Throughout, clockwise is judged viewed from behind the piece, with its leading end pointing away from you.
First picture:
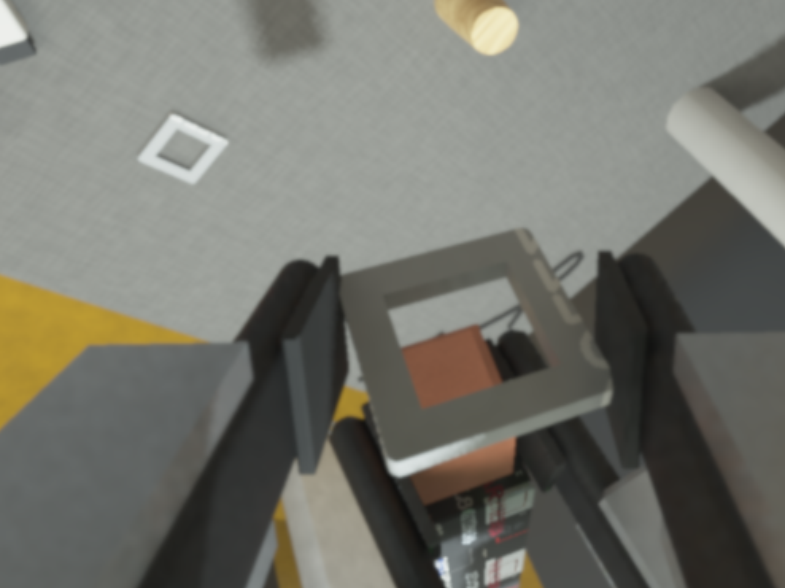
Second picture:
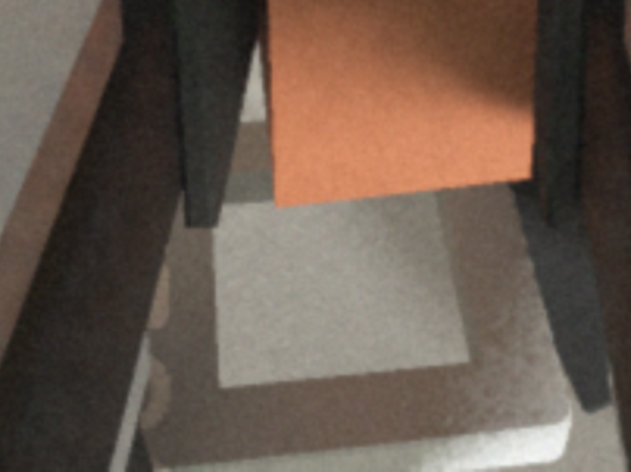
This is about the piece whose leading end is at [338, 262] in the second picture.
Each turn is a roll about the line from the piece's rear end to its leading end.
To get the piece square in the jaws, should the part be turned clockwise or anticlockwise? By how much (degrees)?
20 degrees clockwise
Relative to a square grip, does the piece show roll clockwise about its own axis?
no
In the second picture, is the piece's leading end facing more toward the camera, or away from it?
toward
